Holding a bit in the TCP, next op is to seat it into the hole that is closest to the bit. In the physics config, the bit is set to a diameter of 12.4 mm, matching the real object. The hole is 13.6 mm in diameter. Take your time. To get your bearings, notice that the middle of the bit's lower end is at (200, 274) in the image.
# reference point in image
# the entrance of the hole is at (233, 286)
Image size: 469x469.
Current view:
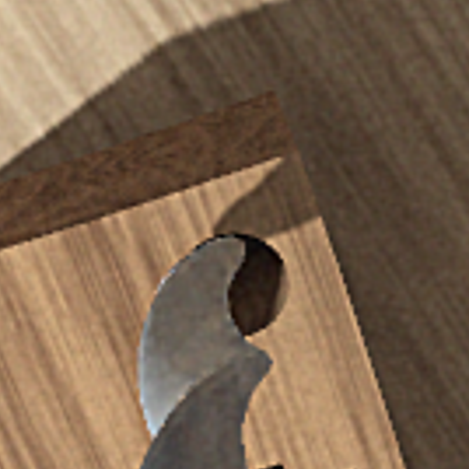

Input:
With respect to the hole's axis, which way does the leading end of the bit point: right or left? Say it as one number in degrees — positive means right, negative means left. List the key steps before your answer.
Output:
Leading end at (200, 274)
30 mm back along its center line: (206, 391)
If it were straight, that would be at (206, 393)
The difference has a component of 0.2 px right
At about 11.43 px/mm, that's 0.2 / 11.43 = 0.0 mm
Its rear end leans asin(0.0 / 30) = 0° that way
Answer: 0
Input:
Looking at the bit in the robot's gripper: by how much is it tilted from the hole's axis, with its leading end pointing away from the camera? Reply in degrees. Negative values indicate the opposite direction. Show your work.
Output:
Leading end at (200, 274)
30 mm back along its center line: (206, 391)
If it were straight, that would be at (206, 393)
The difference has a component of 1.8 px closer to the camera
At about 10.0 px/mm, that's 1.8 / 10.0 = 0.2 mm
Its rear end leans asin(0.2 / 30) = 0° that way
Answer: 0
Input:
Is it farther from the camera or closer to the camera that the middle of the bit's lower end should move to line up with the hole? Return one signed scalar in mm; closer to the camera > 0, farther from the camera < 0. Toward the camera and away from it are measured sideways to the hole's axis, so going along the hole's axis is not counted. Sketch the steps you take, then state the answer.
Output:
Leading end at (200, 274), hole at (233, 286)
Gap along the axis ≈ 6.9 mm
Pushed straight in, it lands at (199, 254)
Its miss has a component of 35.6 px closer to the camera
Scale that way ≈ 7.83 px/mm
Offset = 35.6 / 7.83 = 4.5 mm
Answer: -4.5
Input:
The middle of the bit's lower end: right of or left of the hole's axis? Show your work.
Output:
Leading end at (200, 274), hole at (233, 286)
Gap along the axis ≈ 6.9 mm
Pushed straight in, it lands at (199, 254)
Its miss has a component of 30.8 px left
Scale that way ≈ 8.46 px/mm
Offset = 30.8 / 8.46 = 3.6 mm
Answer: left
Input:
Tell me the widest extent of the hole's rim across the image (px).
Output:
114 px
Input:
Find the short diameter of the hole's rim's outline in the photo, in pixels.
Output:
104 px
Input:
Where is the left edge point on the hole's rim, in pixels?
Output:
(176, 291)
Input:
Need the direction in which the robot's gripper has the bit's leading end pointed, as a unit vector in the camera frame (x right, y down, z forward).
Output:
[0.03, -0.09, 1.00]
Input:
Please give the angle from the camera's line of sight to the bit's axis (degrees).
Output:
20°
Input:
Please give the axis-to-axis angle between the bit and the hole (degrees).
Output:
0°
